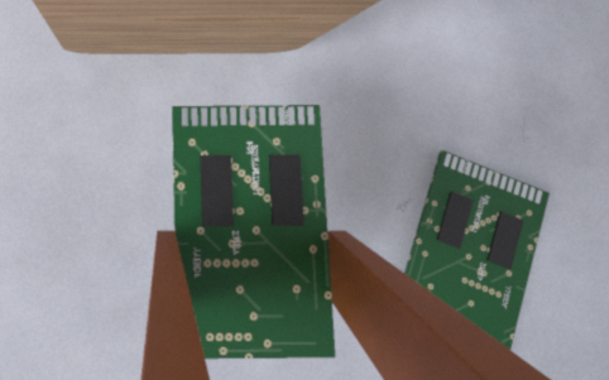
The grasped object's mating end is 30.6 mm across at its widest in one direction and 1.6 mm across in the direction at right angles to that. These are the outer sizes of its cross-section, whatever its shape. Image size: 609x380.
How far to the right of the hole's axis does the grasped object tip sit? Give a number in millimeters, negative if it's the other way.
3
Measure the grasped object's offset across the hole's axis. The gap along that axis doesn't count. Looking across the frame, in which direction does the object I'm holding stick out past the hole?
To the right.
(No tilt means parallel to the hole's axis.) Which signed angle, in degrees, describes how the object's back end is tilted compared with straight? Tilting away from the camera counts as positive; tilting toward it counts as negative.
+2.5°
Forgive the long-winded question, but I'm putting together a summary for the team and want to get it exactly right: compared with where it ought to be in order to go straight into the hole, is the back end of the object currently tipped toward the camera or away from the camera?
Away
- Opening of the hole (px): (228, 19)
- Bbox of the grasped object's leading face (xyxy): [171, 104, 319, 106]
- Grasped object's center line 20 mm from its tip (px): (249, 205)
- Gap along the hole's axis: 18 mm
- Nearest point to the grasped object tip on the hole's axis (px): (232, 105)
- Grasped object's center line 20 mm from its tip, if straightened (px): (249, 205)
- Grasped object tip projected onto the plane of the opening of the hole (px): (241, 18)
